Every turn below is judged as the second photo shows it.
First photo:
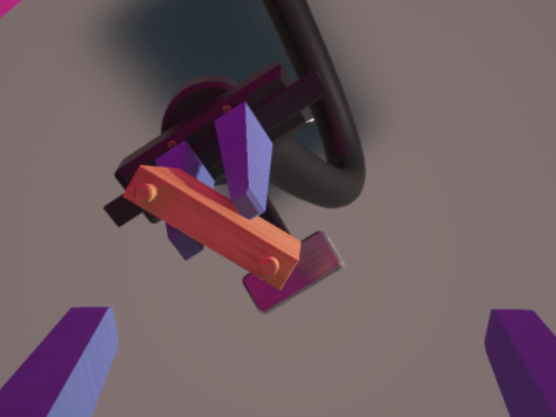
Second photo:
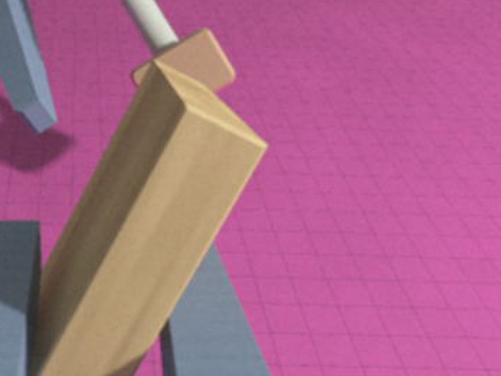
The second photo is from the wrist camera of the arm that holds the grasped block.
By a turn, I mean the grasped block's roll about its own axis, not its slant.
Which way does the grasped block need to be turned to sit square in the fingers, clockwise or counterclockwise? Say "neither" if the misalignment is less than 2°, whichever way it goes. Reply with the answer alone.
Counterclockwise
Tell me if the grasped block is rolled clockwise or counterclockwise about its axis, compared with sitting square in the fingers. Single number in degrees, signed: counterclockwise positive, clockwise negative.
-27
